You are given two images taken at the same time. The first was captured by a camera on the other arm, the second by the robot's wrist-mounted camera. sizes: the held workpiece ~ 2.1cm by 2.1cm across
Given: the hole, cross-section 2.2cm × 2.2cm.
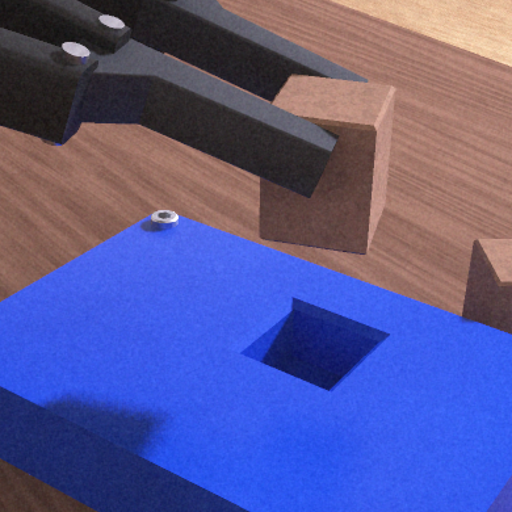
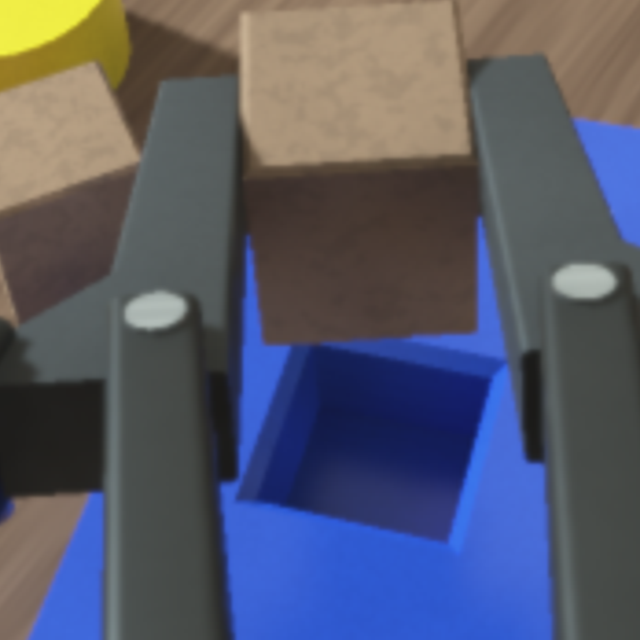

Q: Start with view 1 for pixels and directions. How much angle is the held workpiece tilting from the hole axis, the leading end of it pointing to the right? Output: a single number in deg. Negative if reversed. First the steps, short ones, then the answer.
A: Leading end at (323, 223)
20 mm back along its center line: (329, 130)
If it were straight, that would be at (330, 129)
The difference has a component of 1.6 px to the left
At about 5.3 px/mm, that's 1.6 / 5.3 = 0.3 mm
Its tail end leans asin(0.3 / 20) = 1° that way, so its leading end points to the right
Answer: 1

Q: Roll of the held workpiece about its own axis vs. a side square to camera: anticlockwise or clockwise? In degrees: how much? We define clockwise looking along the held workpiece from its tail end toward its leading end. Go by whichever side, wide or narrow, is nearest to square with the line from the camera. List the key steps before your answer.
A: Across its leading end, its midline runs from (276, 216) to (372, 230)
Square to the camera, that would run from (274, 220) to (373, 225)
So it's rolled about 11° clockwise
Answer: 11° clockwise

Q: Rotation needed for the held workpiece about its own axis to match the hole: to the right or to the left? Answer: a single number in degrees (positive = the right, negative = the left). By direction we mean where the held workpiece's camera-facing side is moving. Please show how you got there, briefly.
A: Across its leading end, its midline runs from (276, 216) to (372, 230)
Matched to the hole, that would run from (282, 209) to (367, 237)
So it's rolled about 19° to the right
Answer: -19

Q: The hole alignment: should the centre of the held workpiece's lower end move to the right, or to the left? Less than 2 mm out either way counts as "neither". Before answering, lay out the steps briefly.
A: Leading end at (323, 223), hole at (310, 341)
Gap along the axis ≈ 28.9 mm
Pushed straight in, it lands at (315, 343)
Its miss has a component of 4.9 px to the right
Scale that way ≈ 4.69 px/mm
Offset = 4.9 / 4.69 = 1.0 mm
Answer: neither

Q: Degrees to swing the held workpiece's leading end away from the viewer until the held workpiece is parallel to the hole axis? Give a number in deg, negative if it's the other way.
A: -1

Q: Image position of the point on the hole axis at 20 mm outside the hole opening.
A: (316, 260)

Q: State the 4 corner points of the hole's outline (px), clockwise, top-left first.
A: (238, 347), (294, 302), (380, 335), (328, 384)

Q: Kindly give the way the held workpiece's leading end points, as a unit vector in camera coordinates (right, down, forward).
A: [-0.02, 0.85, 0.53]

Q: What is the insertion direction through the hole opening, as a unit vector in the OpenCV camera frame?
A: [-0.04, 0.86, 0.51]

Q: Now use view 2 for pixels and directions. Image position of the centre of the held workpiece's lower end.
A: (364, 259)

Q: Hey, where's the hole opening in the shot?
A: (375, 429)

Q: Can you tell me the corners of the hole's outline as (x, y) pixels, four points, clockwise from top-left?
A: (310, 333), (492, 369), (447, 535), (253, 492)

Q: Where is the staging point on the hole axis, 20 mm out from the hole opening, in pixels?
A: (365, 322)

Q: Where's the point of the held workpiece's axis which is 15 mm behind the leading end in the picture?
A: (359, 162)

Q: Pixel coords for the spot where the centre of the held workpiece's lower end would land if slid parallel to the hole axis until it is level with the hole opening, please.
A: (378, 420)
